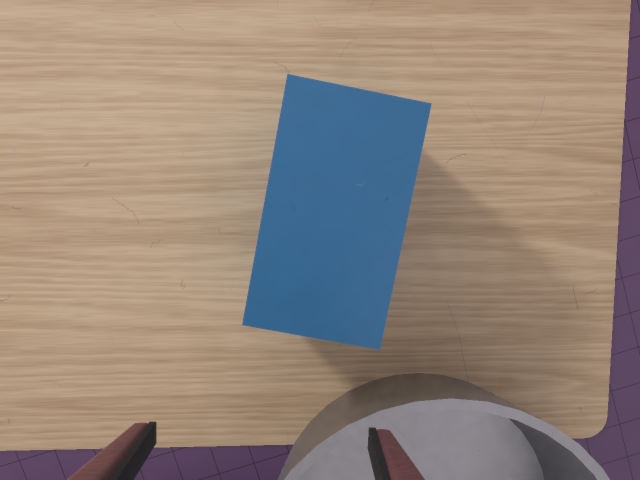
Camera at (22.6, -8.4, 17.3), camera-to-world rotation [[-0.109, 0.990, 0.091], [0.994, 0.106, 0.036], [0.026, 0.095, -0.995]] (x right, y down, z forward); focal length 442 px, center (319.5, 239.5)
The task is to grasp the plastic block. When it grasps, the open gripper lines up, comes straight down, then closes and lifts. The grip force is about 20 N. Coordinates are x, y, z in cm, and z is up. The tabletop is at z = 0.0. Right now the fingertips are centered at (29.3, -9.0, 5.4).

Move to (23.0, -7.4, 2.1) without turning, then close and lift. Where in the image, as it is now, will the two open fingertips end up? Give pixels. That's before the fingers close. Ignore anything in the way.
(249, 211) and (421, 218)

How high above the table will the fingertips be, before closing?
2.1 cm

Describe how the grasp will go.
It's held firmly, and lifts cleanly.
